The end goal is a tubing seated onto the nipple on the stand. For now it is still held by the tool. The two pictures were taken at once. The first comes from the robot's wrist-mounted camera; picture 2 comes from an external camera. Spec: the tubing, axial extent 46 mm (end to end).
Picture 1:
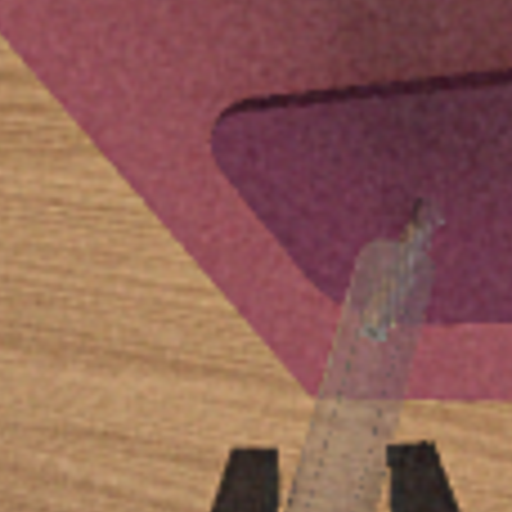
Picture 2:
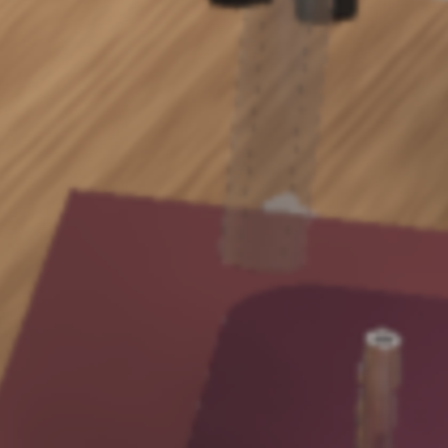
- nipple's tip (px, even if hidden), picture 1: [373, 333]
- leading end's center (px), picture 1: [397, 263]
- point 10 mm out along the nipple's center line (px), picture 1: [341, 401]
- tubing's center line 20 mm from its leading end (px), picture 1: [357, 410]
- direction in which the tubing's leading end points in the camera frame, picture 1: [0.22, -0.73, 0.65]
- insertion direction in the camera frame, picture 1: [0.37, -0.74, 0.56]
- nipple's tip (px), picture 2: [383, 339]
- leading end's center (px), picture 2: [261, 260]
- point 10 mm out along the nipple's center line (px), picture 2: [392, 250]
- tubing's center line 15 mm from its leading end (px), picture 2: [276, 119]
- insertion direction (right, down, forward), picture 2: [-0.04, 0.86, 0.51]
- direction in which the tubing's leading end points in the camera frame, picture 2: [-0.08, 0.93, 0.35]
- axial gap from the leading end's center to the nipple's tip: 1 mm
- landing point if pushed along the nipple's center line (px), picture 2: [260, 267]
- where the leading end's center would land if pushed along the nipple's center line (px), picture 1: [400, 257]

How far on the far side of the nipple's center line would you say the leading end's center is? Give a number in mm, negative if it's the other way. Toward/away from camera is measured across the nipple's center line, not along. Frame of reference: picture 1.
-18

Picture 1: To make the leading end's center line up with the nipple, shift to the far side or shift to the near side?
far side

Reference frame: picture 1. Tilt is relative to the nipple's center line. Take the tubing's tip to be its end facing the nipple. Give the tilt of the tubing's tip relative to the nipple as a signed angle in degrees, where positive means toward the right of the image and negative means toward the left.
-8°

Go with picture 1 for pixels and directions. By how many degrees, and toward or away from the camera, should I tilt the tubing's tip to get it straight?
7 degrees, toward the camera.

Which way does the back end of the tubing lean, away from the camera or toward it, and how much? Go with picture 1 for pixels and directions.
Toward the camera, 7 degrees.
